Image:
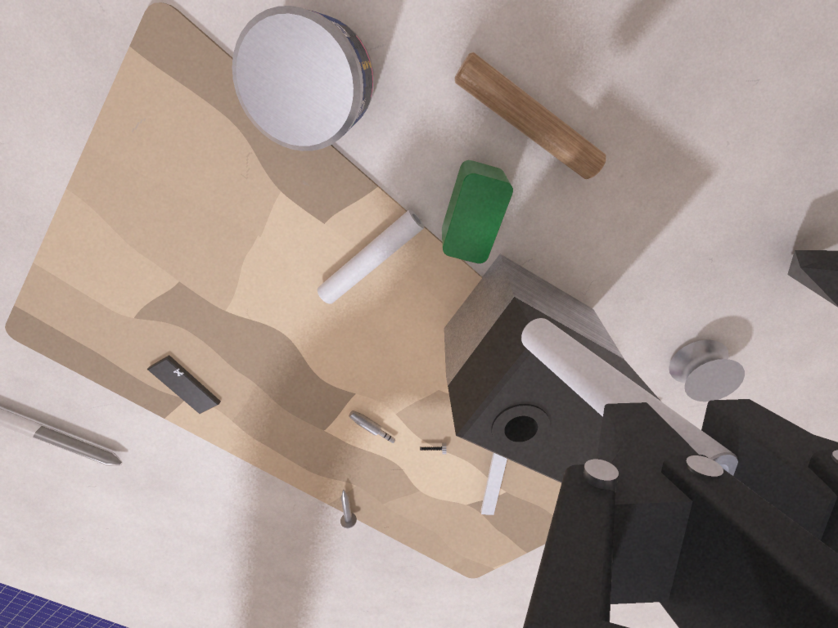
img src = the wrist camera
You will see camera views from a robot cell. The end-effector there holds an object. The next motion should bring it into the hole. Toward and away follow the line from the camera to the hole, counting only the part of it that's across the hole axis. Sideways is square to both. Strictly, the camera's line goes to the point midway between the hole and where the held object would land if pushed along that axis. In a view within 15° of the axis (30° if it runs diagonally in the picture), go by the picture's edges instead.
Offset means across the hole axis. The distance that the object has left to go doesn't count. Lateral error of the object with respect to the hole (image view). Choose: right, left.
Right
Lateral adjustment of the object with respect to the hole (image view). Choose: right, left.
Left
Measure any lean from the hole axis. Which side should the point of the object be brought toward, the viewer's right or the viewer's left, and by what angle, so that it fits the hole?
The viewer's right, 14°
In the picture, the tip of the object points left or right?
left
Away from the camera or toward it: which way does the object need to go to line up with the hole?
away
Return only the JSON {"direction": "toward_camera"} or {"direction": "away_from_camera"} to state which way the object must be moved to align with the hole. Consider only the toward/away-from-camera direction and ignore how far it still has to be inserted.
{"direction": "away_from_camera"}
